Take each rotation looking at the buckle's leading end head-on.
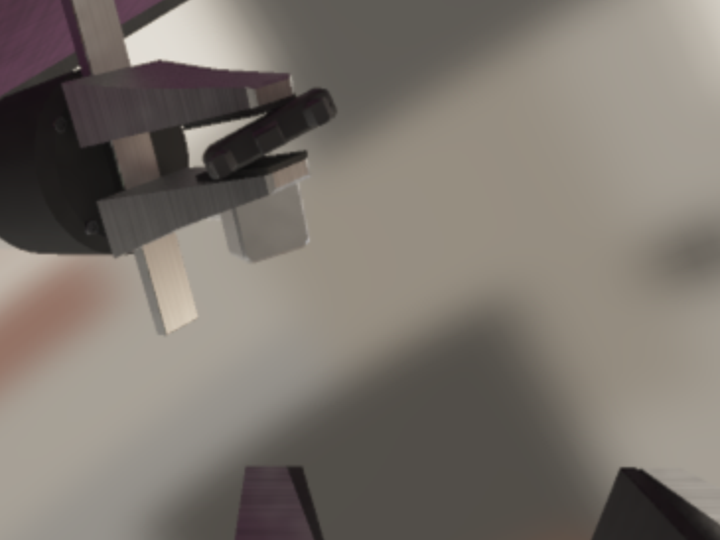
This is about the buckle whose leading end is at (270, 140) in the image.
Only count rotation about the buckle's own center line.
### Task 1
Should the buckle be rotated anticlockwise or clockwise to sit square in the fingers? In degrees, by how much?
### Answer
13.7° clockwise

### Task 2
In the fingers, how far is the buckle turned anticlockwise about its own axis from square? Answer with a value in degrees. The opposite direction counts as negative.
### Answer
+13.7

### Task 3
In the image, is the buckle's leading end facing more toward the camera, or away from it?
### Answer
toward
